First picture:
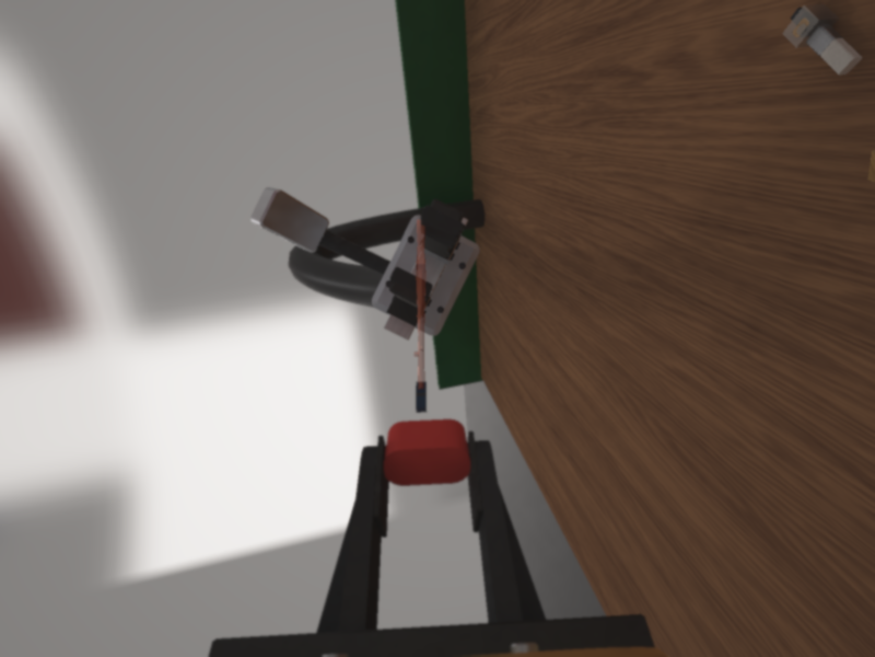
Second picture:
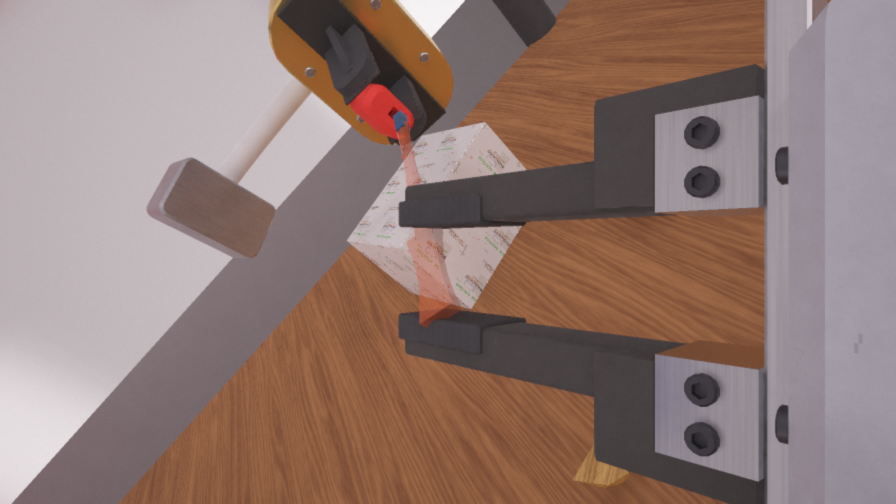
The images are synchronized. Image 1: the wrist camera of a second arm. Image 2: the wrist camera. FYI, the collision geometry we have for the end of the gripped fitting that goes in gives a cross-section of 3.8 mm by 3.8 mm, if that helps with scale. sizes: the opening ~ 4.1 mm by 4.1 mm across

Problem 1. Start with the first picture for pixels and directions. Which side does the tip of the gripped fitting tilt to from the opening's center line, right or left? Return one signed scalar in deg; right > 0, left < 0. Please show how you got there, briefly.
Tip at [421, 410]
50 mm back along its center line: [421, 300]
If it were straight, that would be at [421, 349]
The difference has a component of 0.1 px right
At about 2.25 px/mm, that's 0.1 / 2.25 = 0.0 mm
Its back end leans asin(0.0 / 50) = 0° that way
=> 0
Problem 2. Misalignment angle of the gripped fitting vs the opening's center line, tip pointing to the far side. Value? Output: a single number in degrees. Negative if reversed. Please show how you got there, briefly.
Tip at [421, 410]
50 mm back along its center line: [421, 300]
If it were straight, that would be at [421, 349]
The difference has a component of 55.6 px to the near side
At about 2.1 px/mm, that's 55.6 / 2.1 = 26.5 mm
Its back end leans asin(26.5 / 50) = 32° that way, so its tip points to the far side
=> 32
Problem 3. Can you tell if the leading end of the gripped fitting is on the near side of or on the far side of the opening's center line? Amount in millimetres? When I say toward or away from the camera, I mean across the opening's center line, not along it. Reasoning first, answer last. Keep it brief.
The first picture: tip at [421, 410], opening at [429, 433]
The second picture: tip at [399, 116], opening at [394, 113]
Let g be the gap along the axis, d the offset away from the first picture's camera, and s the offset to the right in the first picture
s ≈ -2.8 mm
In the first picture it looks 8.0 mm out along the axis: 0.6 g - 0.8 d - 0.01 s = 8.0
In the second picture it looks 2.3 mm out along the axis: 0.47 g + 0.38 d + 0.8 s = 2.3
Solving: g = 11.0 mm, d = -1.7 mm
=> 1.7 mm to the near side
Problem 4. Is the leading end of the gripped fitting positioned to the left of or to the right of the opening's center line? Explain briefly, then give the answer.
Tip at [421, 410], opening at [429, 433]
Gap along the axis ≈ 10.9 mm
Pushed straight in, it lands at [421, 429]
Its miss has a component of 8.6 px left
Scale that way ≈ 3.1 px/mm
Offset = 8.6 / 3.1 = 2.8 mm
=> Left
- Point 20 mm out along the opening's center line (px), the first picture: [429, 400]
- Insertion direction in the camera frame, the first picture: [0.03, 0.37, -0.93]
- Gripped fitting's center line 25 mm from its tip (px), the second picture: [407, 154]
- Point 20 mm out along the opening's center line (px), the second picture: [419, 119]
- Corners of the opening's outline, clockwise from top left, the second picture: [393, 106], [400, 112], [394, 120], [387, 114]
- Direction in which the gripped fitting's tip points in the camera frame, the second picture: [-0.16, -0.71, 0.69]
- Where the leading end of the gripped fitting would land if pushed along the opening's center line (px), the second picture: [387, 112]
